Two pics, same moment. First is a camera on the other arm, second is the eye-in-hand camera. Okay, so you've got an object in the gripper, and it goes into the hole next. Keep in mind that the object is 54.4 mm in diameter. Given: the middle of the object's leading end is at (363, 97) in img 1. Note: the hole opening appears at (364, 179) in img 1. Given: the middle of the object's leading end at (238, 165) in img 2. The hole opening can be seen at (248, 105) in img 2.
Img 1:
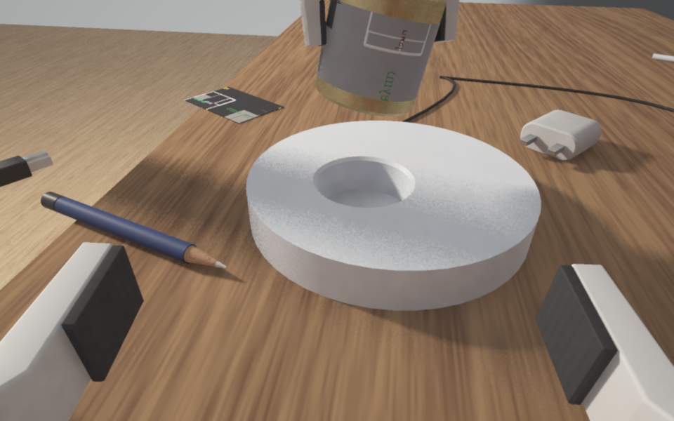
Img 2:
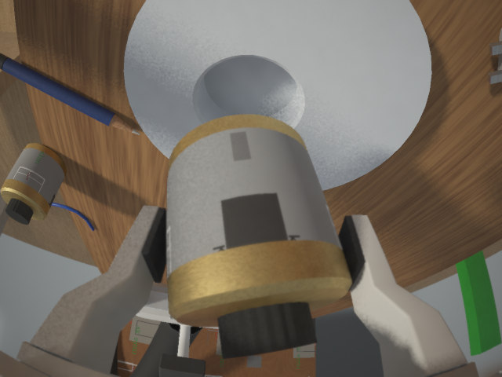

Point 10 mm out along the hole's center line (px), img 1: (364, 164)
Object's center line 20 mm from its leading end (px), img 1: (372, 60)
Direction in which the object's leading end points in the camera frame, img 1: [-0.21, 0.83, 0.52]
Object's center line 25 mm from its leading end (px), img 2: (247, 221)
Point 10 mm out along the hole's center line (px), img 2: (246, 117)
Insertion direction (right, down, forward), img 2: [0.05, -0.80, 0.59]
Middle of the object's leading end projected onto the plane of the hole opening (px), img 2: (246, 95)
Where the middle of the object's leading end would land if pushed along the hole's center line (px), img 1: (359, 174)
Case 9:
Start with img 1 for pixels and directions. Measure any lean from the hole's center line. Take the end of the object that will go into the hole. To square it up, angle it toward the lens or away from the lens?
Away from the lens
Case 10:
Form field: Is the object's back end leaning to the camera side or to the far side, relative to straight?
The back end leans 2.7° to the far side.
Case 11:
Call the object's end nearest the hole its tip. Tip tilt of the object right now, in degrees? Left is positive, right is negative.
+11.5°
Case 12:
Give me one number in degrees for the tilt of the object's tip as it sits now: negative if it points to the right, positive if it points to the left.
+11.5°
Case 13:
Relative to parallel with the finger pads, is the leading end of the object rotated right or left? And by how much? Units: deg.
11.4° left
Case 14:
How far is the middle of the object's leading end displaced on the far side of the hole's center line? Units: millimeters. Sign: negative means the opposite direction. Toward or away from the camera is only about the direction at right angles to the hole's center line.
+6
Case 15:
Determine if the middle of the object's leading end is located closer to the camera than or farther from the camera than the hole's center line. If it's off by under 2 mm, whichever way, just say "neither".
Farther
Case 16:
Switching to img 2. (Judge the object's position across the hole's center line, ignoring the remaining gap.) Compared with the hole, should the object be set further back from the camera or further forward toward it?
Further back
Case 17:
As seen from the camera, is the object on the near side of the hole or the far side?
near
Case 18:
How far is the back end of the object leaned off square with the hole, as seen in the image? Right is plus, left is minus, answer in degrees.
11.8°
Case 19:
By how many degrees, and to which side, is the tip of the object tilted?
11.8° to the left
